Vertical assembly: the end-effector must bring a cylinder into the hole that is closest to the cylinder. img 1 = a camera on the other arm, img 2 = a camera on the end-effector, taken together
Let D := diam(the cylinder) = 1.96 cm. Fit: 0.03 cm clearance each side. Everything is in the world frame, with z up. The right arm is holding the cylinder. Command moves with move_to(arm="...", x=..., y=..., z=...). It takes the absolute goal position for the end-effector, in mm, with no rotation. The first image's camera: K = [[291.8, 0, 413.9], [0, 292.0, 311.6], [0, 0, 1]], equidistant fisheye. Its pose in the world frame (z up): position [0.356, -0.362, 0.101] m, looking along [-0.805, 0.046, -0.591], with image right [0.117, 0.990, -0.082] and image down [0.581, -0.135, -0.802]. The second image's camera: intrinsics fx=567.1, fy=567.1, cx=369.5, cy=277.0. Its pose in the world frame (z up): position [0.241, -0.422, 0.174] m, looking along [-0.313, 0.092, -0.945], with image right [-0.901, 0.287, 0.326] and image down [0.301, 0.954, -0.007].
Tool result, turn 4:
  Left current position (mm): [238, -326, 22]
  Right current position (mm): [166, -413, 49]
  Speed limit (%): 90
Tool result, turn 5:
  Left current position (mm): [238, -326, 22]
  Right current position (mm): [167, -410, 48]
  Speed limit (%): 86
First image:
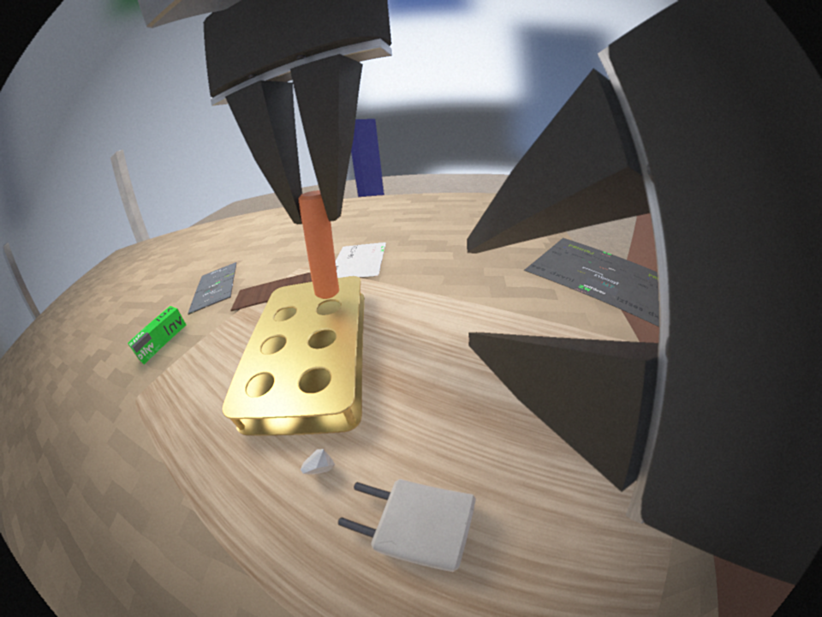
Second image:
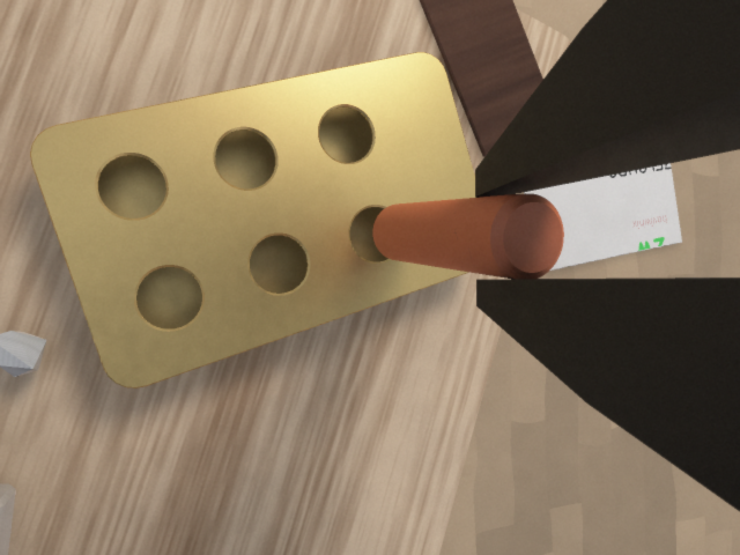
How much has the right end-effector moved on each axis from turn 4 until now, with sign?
[1, 3, -1]
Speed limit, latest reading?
86%
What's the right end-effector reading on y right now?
-410 mm
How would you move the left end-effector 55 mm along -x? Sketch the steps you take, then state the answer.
Now at [238, -326, 22]
Move by [-55, 0, 0]
x: 238 - 55 = 183
y: -326 + 0 = -326
z: 22 + 0 = 22
=> move_to(arm="left", x=183, y=-326, z=22)
